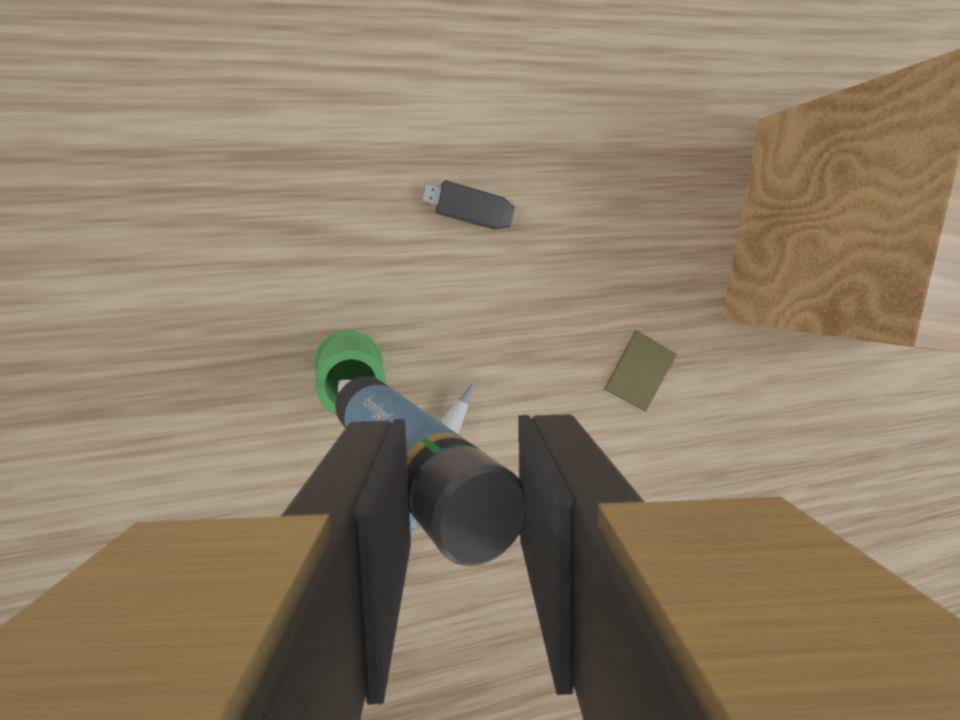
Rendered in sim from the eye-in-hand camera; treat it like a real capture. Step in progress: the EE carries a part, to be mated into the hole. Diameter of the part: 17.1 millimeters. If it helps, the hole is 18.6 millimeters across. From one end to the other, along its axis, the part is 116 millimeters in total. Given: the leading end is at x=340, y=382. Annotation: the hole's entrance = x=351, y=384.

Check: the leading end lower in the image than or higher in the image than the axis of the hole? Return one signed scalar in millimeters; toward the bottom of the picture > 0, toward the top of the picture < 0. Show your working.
Leading end at x=340, y=382, hole at x=351, y=384
Gap along the axis ≈ 0.3 mm
Pushed straight in, it lands at x=340, y=382
Its miss has a component of 2.7 px toward the top of the picture
Scale that way ≈ 2.72 px/mm
Offset = 2.7 / 2.72 = 1.0 mm
=> -1.0
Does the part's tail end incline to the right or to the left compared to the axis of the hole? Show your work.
Leading end at x=340, y=382
50 mm back along its center line: x=377, y=416
If it were straight, that would be at x=341, y=421
The difference has a component of 35.6 px to the right
At about 3.81 px/mm, that's 35.6 / 3.81 = 9.3 mm
Its tail end leans asin(9.3 / 50) = 11° that way, so its leading end points to the left
=> Right
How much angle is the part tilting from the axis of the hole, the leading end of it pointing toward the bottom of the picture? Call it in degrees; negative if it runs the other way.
1
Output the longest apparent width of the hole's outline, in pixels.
53
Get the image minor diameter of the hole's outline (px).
50
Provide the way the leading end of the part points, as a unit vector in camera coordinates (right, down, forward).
[-0.43, -0.14, 0.89]
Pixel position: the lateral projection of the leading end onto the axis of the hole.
x=351, y=384
